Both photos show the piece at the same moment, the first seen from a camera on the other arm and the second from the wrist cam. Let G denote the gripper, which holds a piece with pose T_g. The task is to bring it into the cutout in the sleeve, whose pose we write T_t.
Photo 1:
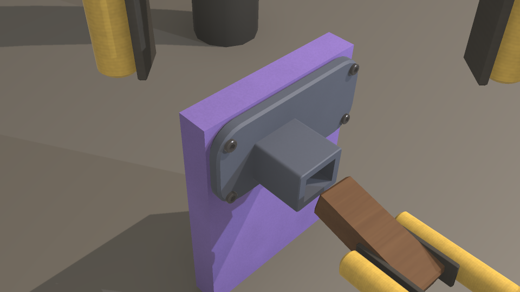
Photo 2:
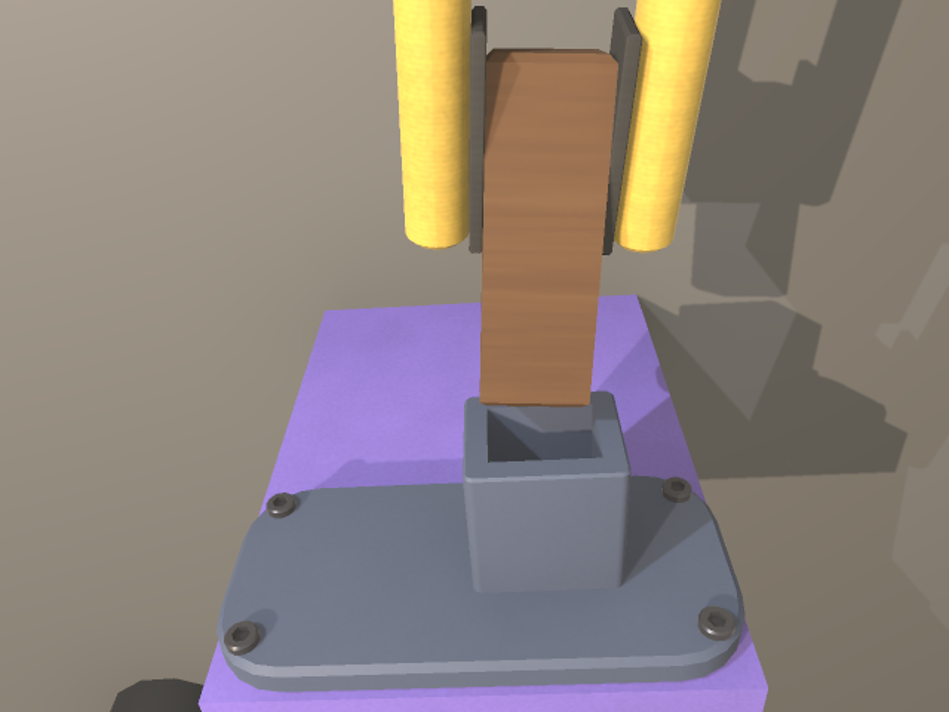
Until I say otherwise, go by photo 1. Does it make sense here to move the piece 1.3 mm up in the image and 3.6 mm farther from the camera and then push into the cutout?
No. That move goes the wrong way. Tilt the piece's back end 9.3° up in the image and 4.9° closer to the camera, pivoting on its leading end. Move the piece 1.3 mm up in the image and 3.6 mm closer to the camera. Then guide it straight in.
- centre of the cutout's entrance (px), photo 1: [319, 180]
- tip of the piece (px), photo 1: [330, 192]
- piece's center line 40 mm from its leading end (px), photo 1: [412, 274]
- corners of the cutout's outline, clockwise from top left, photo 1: [306, 180], [335, 158], [331, 181], [303, 202]
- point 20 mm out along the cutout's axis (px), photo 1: [363, 211]
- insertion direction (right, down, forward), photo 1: [-0.70, -0.50, 0.51]
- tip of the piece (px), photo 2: [532, 391]
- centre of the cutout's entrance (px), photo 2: [542, 431]
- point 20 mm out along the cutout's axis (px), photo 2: [540, 314]
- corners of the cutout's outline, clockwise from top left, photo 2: [487, 408], [592, 403], [603, 457], [487, 462]
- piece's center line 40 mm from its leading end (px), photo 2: [546, 105]
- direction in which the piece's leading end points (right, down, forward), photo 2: [-0.01, 0.91, 0.41]
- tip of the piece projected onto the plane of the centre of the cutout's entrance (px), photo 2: [532, 416]
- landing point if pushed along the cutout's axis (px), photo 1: [320, 185]
